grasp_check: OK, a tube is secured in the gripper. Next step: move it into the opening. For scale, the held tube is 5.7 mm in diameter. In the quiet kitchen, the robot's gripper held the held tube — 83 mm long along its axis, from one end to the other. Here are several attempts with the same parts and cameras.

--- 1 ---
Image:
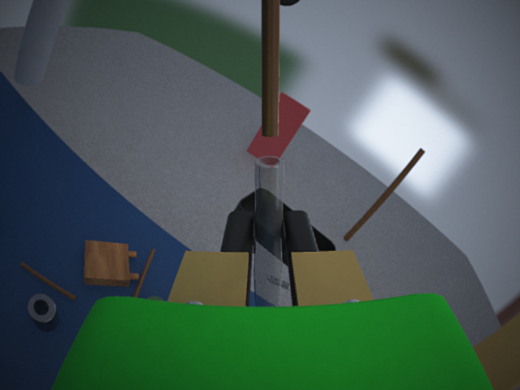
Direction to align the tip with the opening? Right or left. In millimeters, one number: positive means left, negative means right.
0

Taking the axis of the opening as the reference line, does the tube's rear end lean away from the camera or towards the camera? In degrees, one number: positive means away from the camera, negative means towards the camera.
0

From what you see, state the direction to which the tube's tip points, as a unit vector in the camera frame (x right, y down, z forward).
[0.00, 0.87, 0.50]

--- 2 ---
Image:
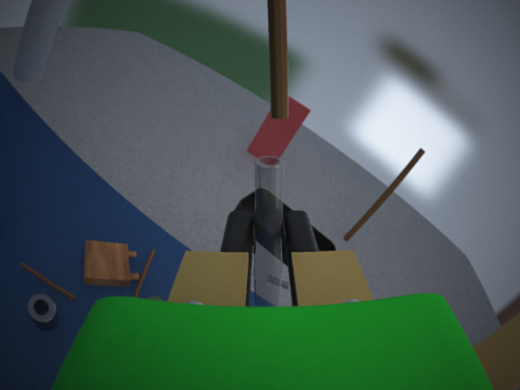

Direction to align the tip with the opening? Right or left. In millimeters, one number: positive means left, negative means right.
3

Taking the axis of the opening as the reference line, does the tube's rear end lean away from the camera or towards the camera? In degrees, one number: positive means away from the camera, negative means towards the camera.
1

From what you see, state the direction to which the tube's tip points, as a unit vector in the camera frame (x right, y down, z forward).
[0.03, 0.87, 0.49]

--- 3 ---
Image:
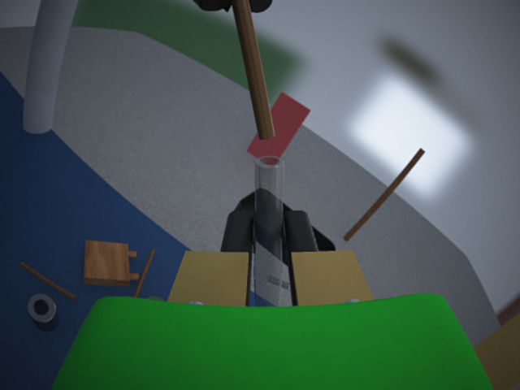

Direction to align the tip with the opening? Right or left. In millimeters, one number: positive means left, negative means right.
-1

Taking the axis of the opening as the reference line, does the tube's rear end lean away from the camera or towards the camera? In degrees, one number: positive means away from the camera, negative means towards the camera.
4

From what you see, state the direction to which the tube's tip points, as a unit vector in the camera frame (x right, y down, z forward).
[0.18, 0.88, 0.43]

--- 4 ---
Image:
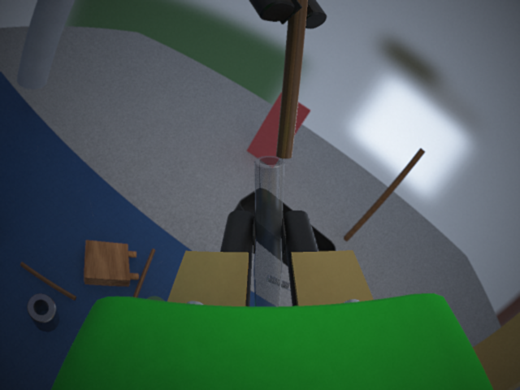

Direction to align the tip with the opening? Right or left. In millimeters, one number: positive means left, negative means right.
5

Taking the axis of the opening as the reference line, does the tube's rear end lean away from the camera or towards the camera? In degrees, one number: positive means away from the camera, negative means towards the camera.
0

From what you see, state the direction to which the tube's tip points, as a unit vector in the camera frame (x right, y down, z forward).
[-0.07, 0.86, 0.50]

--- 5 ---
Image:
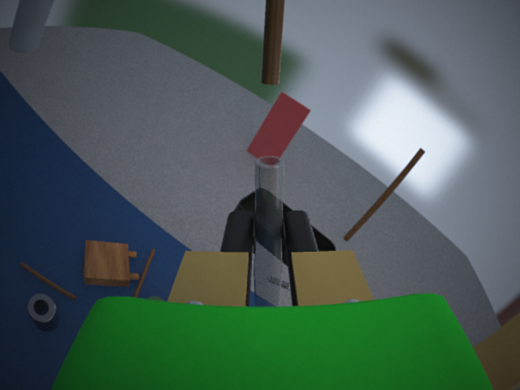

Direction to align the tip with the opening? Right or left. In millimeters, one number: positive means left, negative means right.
0

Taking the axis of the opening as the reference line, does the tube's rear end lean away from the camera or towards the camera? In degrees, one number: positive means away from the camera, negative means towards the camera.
-5

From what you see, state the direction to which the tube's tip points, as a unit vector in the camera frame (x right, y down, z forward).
[-0.05, 0.82, 0.57]

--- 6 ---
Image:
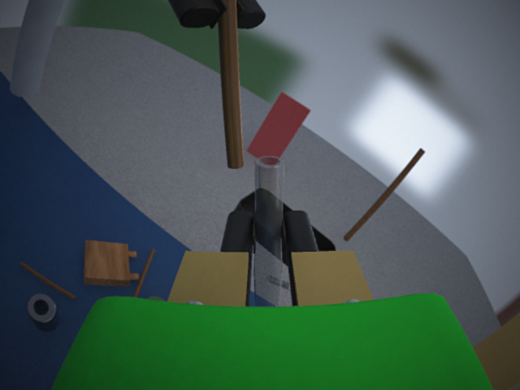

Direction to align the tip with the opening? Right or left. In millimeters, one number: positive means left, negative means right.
-12

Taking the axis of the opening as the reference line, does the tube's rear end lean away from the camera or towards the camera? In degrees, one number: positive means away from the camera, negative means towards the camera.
0

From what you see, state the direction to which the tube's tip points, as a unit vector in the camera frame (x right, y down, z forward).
[0.02, 0.86, 0.51]

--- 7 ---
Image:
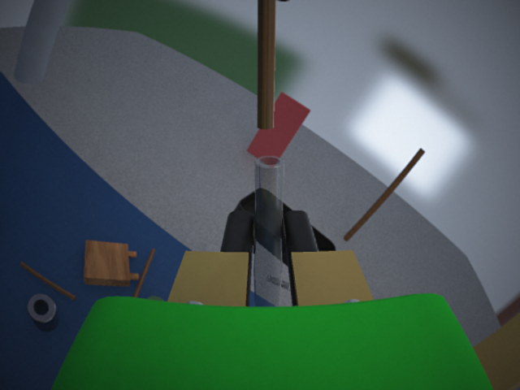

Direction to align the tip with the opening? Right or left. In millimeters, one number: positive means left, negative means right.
-2

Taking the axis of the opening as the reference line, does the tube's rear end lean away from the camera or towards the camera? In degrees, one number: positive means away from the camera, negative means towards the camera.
1

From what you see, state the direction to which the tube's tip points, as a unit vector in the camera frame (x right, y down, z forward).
[-0.01, 0.87, 0.49]

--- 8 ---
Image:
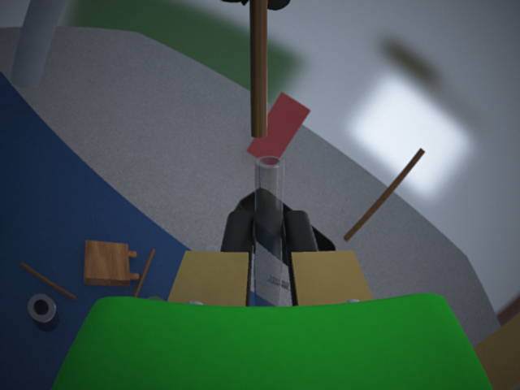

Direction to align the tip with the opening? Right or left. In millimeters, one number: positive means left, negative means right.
-4

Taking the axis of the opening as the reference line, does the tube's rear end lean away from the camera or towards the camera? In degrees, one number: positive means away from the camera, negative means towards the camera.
0

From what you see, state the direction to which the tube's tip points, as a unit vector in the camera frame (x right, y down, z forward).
[0.00, 0.87, 0.50]
